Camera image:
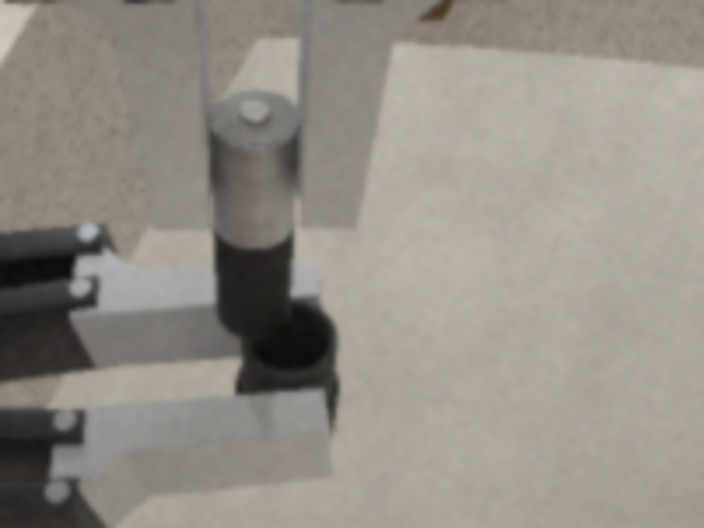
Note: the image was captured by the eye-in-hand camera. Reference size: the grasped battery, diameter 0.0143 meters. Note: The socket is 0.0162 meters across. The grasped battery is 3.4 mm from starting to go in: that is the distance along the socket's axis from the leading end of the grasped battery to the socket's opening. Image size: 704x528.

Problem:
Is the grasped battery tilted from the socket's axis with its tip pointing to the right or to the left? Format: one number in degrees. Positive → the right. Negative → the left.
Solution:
-0.5
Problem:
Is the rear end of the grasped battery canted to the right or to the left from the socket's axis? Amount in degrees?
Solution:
Right, 0.5 degrees
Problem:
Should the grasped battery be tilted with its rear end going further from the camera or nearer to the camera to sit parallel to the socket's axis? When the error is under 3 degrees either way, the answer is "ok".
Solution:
ok
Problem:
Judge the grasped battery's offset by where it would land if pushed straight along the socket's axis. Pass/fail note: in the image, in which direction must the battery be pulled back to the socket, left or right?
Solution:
Right
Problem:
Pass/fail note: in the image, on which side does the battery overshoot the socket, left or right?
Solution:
Left
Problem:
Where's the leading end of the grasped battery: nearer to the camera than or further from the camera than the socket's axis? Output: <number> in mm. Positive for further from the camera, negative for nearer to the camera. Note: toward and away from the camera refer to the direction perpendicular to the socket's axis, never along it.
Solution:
+3.6
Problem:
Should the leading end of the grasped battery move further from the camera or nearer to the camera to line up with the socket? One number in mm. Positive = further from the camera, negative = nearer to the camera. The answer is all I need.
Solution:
-3.6
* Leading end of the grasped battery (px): (253, 310)
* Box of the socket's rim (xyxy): [248, 302, 331, 371]
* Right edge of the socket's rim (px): (331, 337)
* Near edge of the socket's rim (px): (289, 371)
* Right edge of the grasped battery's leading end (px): (290, 311)
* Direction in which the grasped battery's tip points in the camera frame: [-0.02, 0.61, 0.79]
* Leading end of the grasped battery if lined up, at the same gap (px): (290, 326)
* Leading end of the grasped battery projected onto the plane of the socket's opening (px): (253, 320)
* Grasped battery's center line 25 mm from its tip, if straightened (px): (252, 226)
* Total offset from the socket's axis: 8.0 mm
